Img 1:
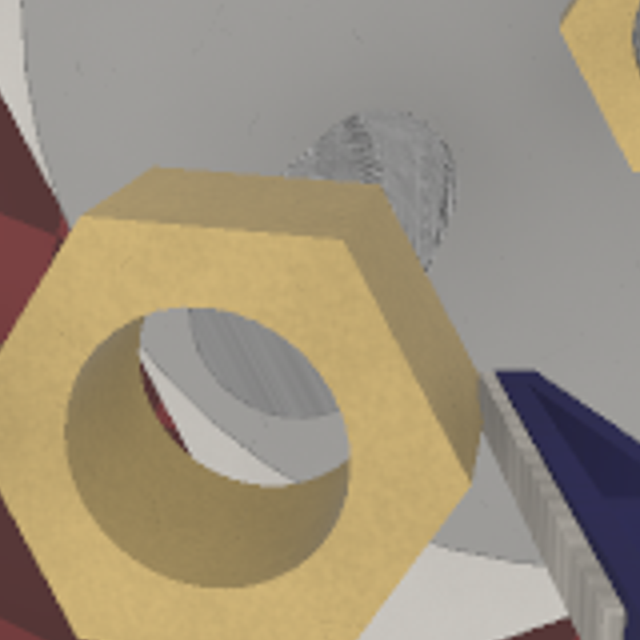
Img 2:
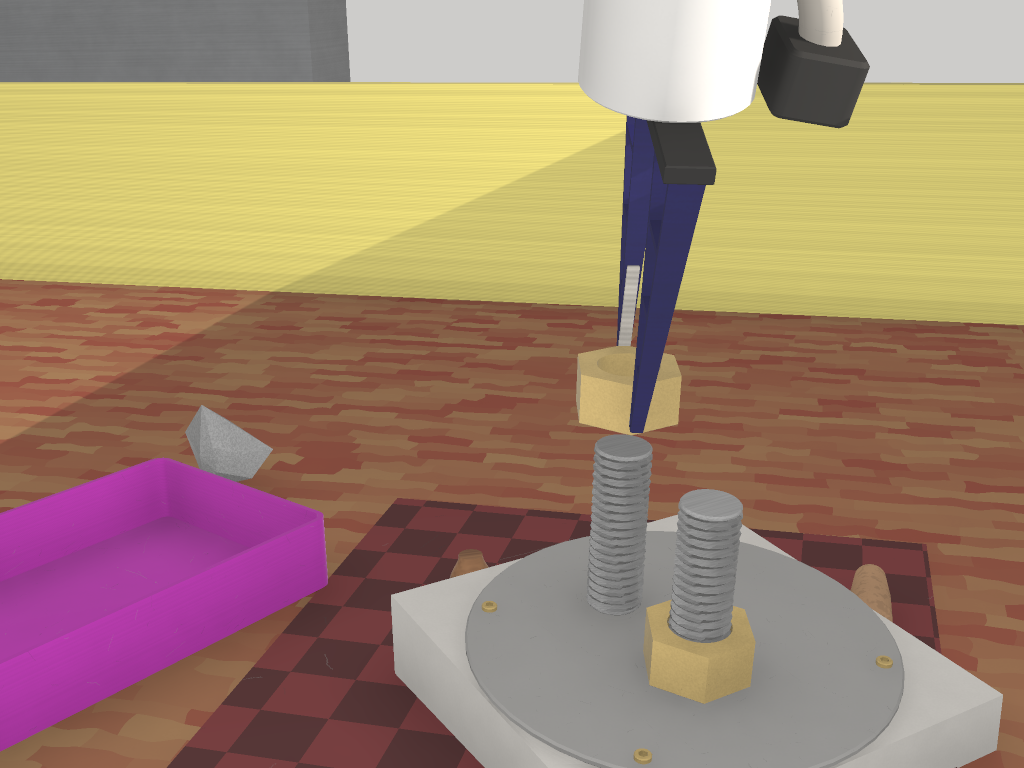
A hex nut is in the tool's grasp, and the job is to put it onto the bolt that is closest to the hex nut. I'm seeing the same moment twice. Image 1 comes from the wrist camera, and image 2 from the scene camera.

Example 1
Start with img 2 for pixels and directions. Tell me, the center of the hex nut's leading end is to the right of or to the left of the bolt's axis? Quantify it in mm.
0.0 mm
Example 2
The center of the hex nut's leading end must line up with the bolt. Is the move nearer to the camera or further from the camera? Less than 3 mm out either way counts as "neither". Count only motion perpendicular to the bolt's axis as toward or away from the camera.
neither
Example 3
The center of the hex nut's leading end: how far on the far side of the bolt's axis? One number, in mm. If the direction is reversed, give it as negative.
-0.2
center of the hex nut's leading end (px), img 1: (259, 365)
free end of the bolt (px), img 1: (288, 319)
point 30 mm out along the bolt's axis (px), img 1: (217, 425)
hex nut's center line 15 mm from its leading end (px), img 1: (220, 425)
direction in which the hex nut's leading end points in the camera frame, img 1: [0.25, -0.16, 0.96]
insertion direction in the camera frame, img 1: [0.25, -0.15, 0.96]
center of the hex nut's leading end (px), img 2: (625, 412)
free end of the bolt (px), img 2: (623, 445)
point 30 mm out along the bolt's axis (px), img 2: (628, 376)
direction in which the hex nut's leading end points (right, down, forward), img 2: [-0.02, 0.93, 0.38]
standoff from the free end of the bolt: 14.6 mm
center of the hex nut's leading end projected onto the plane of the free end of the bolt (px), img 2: (623, 445)
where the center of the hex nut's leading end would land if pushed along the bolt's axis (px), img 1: (290, 320)
